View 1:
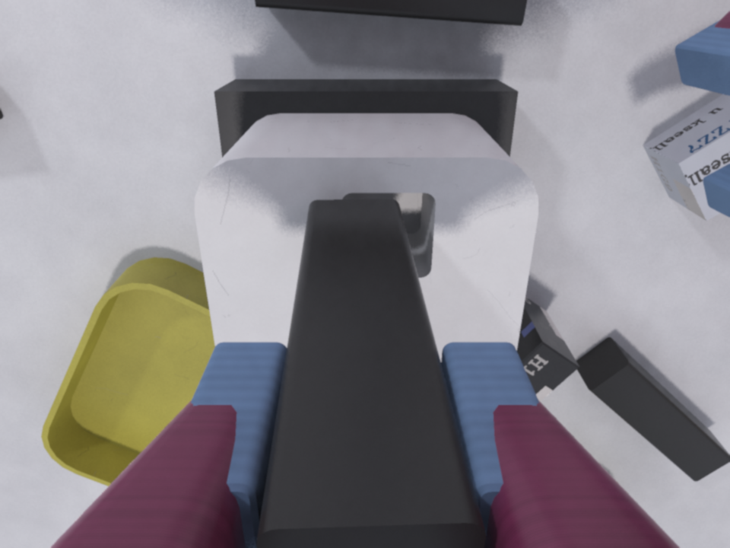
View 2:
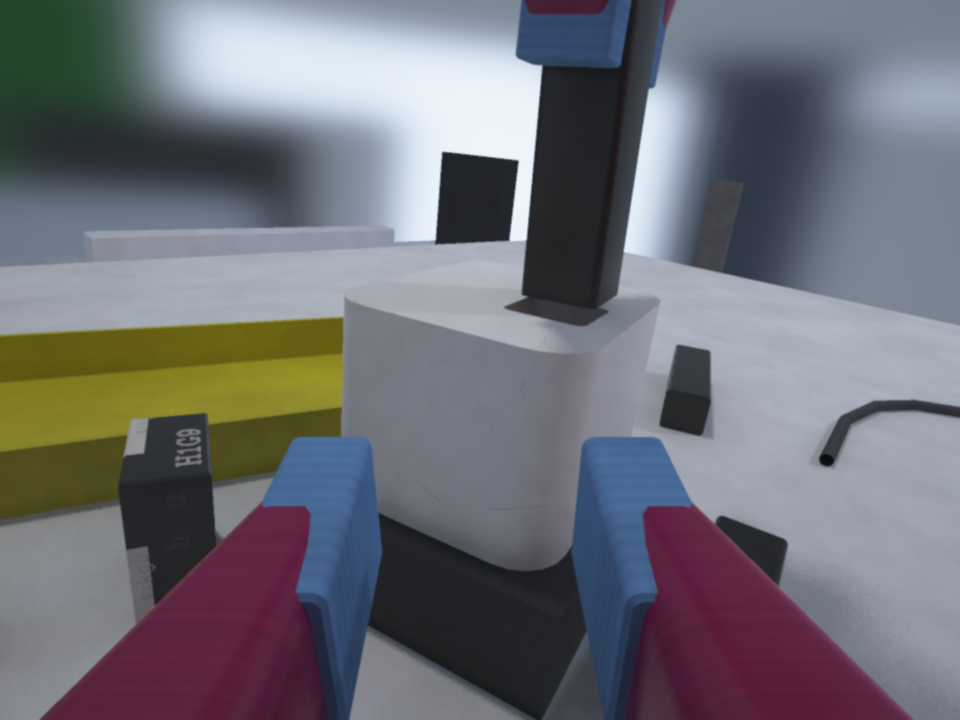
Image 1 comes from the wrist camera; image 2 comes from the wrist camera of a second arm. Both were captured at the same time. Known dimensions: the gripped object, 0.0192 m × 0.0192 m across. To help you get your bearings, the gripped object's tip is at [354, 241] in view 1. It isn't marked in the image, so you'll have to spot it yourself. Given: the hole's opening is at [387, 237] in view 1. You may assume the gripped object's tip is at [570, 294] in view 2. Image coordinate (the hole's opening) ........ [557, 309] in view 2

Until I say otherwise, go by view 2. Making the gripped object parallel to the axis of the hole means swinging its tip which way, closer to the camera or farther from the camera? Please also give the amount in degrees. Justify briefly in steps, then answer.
If it were straight, the gripped object would be seen about 78° from end-on
It's seen about 76° from end-on
Its tail end leans 78 - 76 = 2° closer to the camera, so its tip points farther from the camera
Answer: 2° closer

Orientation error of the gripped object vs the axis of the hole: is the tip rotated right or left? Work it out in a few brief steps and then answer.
Tip at [570, 294]
30 mm back along its center line: [585, 166]
If it were straight, that would be at [590, 166]
The difference has a component of 4.5 px left
At about 4.43 px/mm, that's 4.5 / 4.43 = 1.0 mm
Its tail end leans asin(1.0 / 30) = 2° that way, so its tip points right
Answer: right

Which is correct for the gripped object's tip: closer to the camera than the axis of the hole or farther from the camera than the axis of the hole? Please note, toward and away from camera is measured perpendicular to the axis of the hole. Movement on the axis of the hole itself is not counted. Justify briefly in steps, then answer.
View 2: tip at [570, 294], hole at [557, 309]
View 1: tip at [354, 241], hole at [387, 237]
Let g be the gap along the axis, d the offset away from view 2's camera, and s the offset to the right in view 2
s ≈ 2.5 mm
In view 2 it looks 4.1 mm out along the axis: 0.97 g + 0.24 d = 4.1
In view 1 it looks -7.2 mm across the axis (right is positive): -0.98 d - 0.22 s = -7.2
Solving: g = 2.5 mm, d = 6.8 mm
Answer: farther

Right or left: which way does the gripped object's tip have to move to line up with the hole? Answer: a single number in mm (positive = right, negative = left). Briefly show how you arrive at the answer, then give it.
Tip at [570, 294], hole at [557, 309]
Gap along the axis ≈ 2.5 mm
Pushed straight in, it lands at [568, 304]
Its miss has a component of 10.3 px right
Scale that way ≈ 4.15 px/mm
Offset = 10.3 / 4.15 = 2.5 mm
Answer: -2.5
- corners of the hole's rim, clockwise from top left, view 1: [340, 192], [436, 192], [430, 277], [342, 277]
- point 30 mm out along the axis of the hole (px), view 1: [394, 306]
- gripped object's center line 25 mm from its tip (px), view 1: [357, 301]
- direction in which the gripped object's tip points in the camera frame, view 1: [-0.04, -0.47, 0.88]
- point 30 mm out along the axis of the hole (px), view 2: [577, 177]
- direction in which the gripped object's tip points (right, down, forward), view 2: [-0.06, 0.93, 0.36]
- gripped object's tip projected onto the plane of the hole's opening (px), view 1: [354, 236]

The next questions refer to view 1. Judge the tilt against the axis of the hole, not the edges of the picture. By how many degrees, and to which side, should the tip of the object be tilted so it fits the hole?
2° to the right

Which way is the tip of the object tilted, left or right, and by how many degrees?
Left, 2 degrees
